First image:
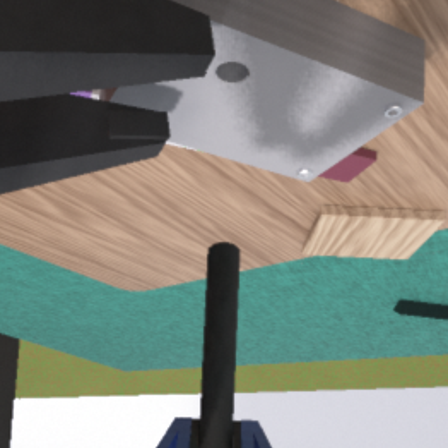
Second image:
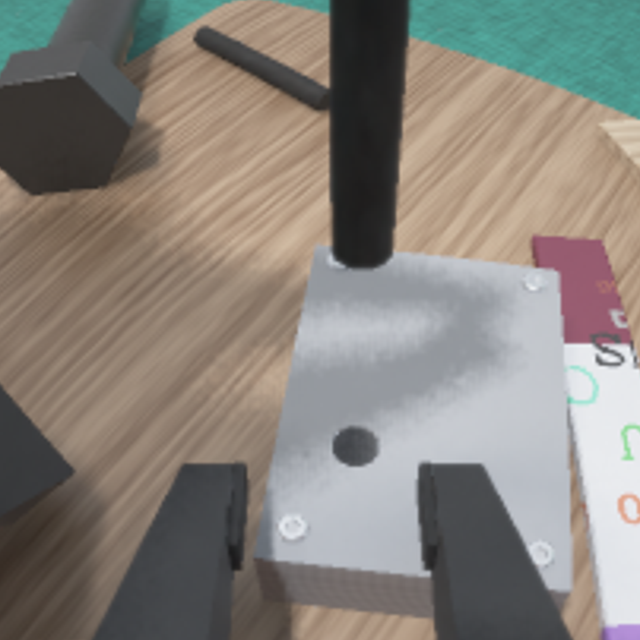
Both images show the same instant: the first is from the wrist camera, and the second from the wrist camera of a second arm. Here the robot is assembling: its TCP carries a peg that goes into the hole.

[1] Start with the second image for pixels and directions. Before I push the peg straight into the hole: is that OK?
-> Yes. It's lined up and straight, so slide it straight in.
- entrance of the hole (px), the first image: (231, 73)
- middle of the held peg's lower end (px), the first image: (224, 246)
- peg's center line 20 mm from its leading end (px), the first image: (220, 329)
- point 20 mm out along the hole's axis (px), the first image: (228, 149)
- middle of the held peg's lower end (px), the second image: (361, 254)
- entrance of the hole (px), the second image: (355, 445)
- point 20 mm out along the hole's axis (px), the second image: (358, 372)
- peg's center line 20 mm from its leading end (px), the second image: (366, 123)
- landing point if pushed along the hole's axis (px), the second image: (355, 445)
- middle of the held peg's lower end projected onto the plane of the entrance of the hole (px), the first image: (231, 73)
